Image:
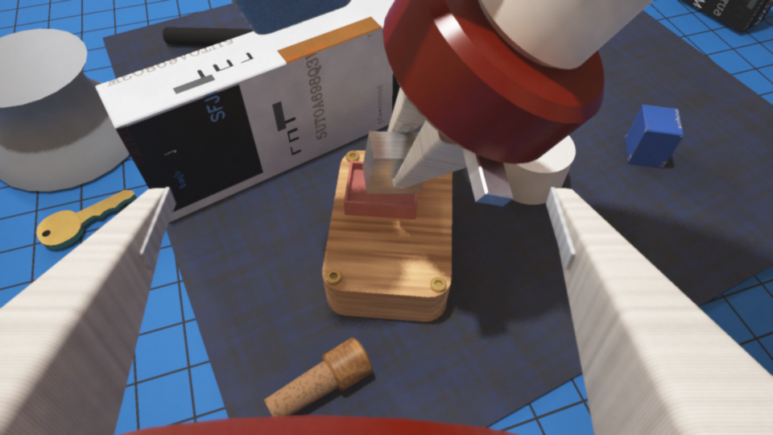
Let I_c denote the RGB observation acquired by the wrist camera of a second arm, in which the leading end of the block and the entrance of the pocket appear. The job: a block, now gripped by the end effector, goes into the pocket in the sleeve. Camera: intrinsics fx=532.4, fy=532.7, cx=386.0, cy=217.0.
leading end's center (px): [390, 180]
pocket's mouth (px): [382, 183]
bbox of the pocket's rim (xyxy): [346, 162, 416, 204]
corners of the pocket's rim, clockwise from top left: [352, 162], [416, 166], [414, 204], [346, 200]
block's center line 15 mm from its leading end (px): [397, 155]
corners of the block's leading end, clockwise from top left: [362, 166], [413, 167], [419, 193], [366, 193]
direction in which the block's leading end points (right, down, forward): [-0.17, 0.63, 0.76]
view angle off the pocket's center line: 40 degrees
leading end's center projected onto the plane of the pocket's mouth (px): [390, 193]

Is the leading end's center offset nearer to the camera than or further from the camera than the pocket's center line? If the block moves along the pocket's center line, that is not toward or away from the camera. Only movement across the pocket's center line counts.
nearer

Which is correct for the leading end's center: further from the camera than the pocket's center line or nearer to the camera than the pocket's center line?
nearer

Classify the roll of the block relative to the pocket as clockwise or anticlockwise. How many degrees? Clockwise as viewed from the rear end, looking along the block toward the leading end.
13 degrees anticlockwise

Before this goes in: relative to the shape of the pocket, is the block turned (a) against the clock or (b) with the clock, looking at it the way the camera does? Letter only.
a

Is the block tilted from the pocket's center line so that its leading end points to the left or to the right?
left

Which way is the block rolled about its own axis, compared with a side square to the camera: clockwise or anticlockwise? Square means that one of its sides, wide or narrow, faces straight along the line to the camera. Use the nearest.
anticlockwise
